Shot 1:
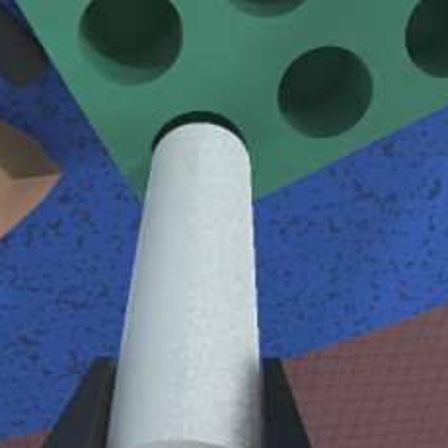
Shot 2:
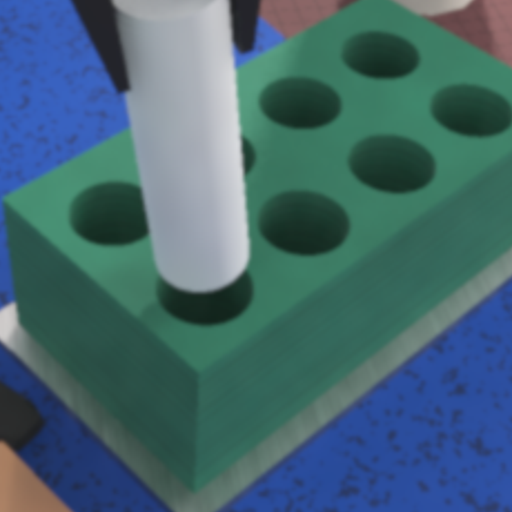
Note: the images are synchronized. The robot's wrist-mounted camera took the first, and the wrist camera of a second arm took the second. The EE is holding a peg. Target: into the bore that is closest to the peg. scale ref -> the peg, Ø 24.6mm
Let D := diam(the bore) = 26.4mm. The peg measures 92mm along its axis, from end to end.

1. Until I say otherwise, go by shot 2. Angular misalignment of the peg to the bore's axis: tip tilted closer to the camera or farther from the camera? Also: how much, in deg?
7 degrees farther
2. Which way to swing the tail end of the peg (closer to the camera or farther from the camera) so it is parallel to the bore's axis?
farther
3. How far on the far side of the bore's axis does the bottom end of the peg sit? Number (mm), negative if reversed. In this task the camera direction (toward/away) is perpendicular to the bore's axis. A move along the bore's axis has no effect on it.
+2.3
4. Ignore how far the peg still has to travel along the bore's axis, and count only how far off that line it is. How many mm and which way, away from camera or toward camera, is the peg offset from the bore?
2.3 mm away from the camera.
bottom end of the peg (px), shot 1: (201, 166)
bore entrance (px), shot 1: (198, 156)
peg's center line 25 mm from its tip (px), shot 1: (197, 225)
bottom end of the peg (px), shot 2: (201, 253)
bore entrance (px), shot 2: (204, 287)
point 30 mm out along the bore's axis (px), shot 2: (207, 207)
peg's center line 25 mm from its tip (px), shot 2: (193, 192)
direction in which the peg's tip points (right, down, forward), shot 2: [0.09, 0.64, 0.77]
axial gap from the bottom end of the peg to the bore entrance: 11.0 mm
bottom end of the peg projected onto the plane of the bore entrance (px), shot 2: (200, 281)
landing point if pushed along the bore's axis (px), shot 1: (197, 147)
